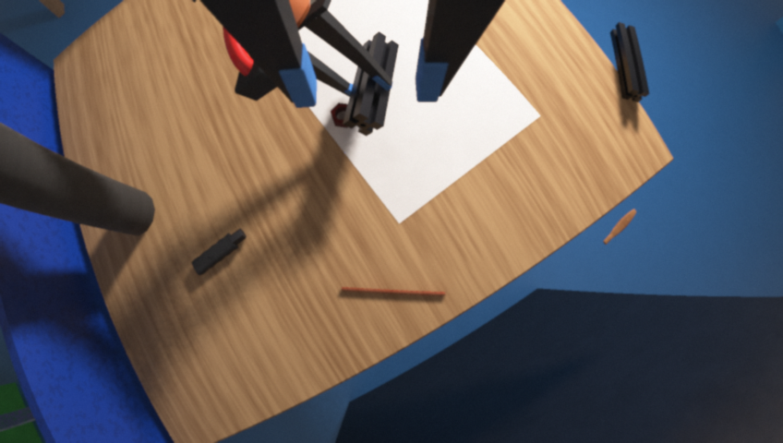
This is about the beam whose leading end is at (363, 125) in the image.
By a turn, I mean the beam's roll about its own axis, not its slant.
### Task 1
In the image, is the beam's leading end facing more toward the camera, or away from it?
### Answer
Toward
